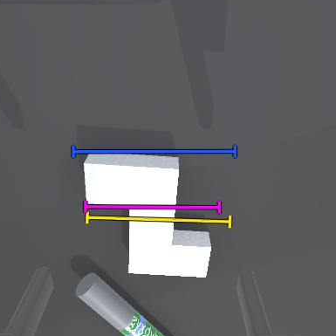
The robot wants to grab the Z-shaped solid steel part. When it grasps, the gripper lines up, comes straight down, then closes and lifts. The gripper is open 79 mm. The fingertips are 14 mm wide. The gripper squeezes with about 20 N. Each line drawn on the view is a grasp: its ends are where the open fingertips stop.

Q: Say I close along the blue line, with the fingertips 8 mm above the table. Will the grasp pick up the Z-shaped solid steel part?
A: No
